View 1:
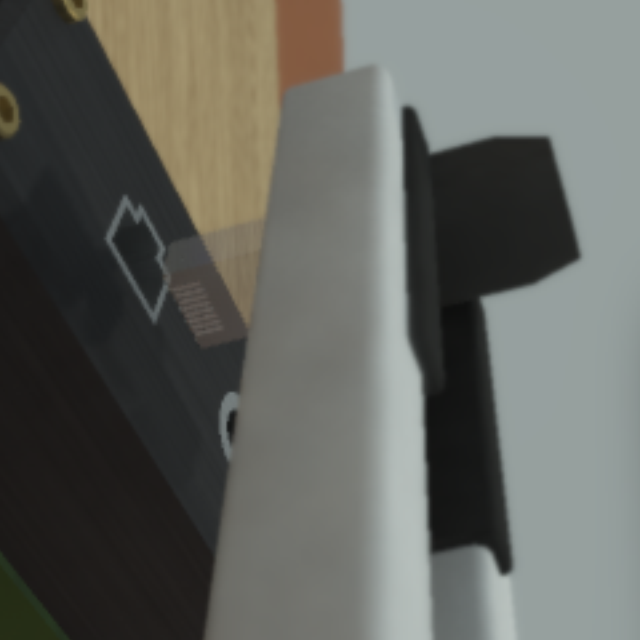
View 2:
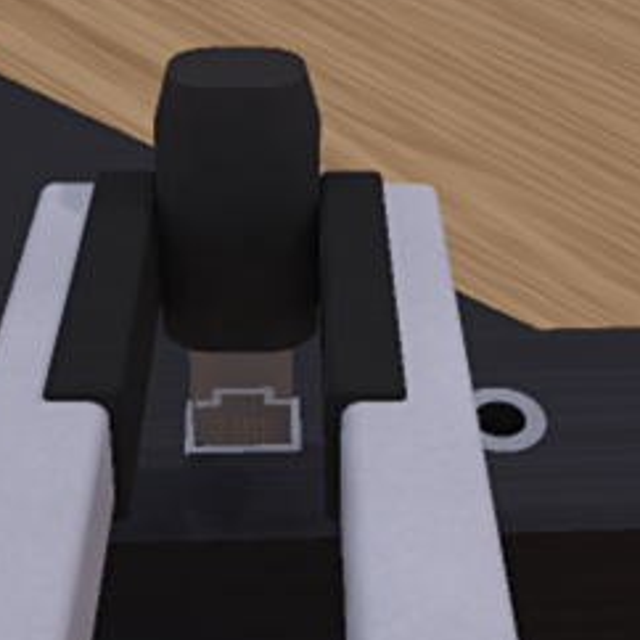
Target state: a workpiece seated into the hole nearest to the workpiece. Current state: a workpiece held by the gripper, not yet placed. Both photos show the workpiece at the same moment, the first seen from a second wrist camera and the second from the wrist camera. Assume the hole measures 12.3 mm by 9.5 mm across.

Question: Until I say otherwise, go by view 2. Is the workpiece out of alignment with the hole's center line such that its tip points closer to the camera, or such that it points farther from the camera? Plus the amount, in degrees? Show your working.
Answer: If it were straight, the workpiece would be seen about 46° from end-on
It's seen about 52° from end-on
Its tail end leans 52 - 46 = 6° farther from the camera, so its tip points closer to the camera
Final answer: 6 degrees closer
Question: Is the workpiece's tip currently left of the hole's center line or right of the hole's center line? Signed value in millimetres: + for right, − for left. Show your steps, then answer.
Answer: Tip at (243, 427), hole at (243, 425)
Gap along the axis ≈ 8.5 mm
Pushed straight in, it lands at (244, 478)
Its miss has a component of 0.1 px right
Scale that way ≈ 7.97 px/mm
Offset = 0.1 / 7.97 = 0.0 mm
Final answer: 0.0
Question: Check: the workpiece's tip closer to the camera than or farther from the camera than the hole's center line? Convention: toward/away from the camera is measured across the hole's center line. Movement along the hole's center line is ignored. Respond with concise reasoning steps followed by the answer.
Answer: View 2: tip at (243, 427), hole at (243, 425)
View 1: tip at (184, 296), hole at (139, 259)
Let g be the gap along the axis, d the offset away from view 2's camera, and s the offset to the right in view 2
s ≈ 0.0 mm
In view 2 it looks -0.3 mm out along the axis: 0.73 g + 0.69 d = -0.3
In view 1 it looks 5.5 mm across the axis (down is positive): -0.58 d + 0.81 s = 5.5
Solving: g = 8.6 mm, d = -9.5 mm
Final answer: closer
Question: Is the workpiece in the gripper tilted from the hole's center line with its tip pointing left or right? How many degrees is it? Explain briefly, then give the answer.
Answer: Tip at (243, 427)
30 mm back along its center line: (238, 209)
If it were straight, that would be at (236, 224)
The difference has a component of 3.2 px right
At about 9.18 px/mm, that's 3.2 / 9.18 = 0.3 mm
Its tail end leans asin(0.3 / 30) = 1° that way, so its tip points left
Final answer: 1 degree left
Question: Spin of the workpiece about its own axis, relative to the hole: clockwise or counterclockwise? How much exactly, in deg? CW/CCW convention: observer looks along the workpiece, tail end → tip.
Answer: 2 degrees clockwise
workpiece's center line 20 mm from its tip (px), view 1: (341, 255)
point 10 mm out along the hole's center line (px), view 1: (210, 244)
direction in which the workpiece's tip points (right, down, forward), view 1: [-0.95, 0.25, 0.17]
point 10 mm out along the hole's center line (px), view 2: (241, 366)
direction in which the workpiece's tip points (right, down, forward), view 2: [0.00, 0.88, 0.48]
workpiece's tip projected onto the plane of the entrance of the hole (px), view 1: (121, 308)
